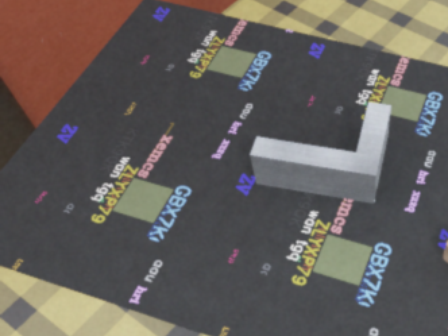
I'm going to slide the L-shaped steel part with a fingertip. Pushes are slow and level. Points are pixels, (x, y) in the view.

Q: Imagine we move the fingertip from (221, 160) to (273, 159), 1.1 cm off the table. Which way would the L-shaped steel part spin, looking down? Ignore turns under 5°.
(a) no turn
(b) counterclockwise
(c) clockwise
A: a
